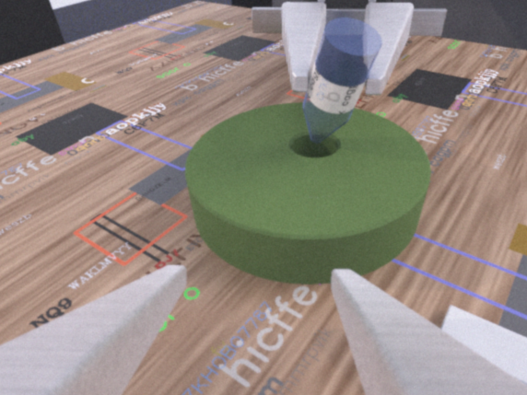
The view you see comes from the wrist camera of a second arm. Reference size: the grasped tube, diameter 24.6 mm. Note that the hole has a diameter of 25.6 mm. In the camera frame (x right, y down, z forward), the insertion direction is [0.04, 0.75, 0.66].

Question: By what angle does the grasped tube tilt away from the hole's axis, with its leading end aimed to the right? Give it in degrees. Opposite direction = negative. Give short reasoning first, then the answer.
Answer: Leading end at [316, 139]
50 mm back along its center line: [343, 62]
If it were straight, that would be at [320, 44]
The difference has a component of 23.6 px to the right
At about 2.23 px/mm, that's 23.6 / 2.23 = 10.6 mm
Its rear end leans asin(10.6 / 50) = 12° that way, so its leading end points to the left
Answer: -12
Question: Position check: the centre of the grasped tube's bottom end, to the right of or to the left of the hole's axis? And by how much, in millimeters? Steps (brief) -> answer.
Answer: Leading end at [316, 139], hole at [314, 143]
Gap along the axis ≈ 1.7 mm
Pushed straight in, it lands at [315, 141]
Its miss has a component of 1.1 px to the right
Scale that way ≈ 1.83 px/mm
Offset = 1.1 / 1.83 = 0.6 mm
Answer: right, 0.6 mm
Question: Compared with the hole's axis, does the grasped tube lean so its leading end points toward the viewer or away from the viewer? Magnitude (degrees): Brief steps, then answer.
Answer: If it were straight, the grasped tube would be seen about 60° from end-on
It's seen about 44° from end-on
Its rear end leans 60 - 44 = 16° toward the viewer, so its leading end points away from the viewer
Answer: away, 16 degrees
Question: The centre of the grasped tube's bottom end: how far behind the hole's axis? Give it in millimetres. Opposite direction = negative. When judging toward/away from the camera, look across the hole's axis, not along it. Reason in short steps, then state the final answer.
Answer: Leading end at [316, 139], hole at [314, 143]
Gap along the axis ≈ 1.7 mm
Pushed straight in, it lands at [315, 141]
Its miss has a component of 1.8 px away from the viewer
Scale that way ≈ 0.94 px/mm
Offset = 1.8 / 0.94 = 1.9 mm
Answer: 1.9
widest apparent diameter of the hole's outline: 47 px
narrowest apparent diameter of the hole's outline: 24 px
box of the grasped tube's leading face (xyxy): [310, 134, 321, 143]
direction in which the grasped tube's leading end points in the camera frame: [-0.14, 0.50, 0.85]
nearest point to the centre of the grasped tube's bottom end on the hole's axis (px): [314, 140]
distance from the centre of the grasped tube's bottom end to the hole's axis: 2.1 mm
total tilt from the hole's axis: 21 degrees
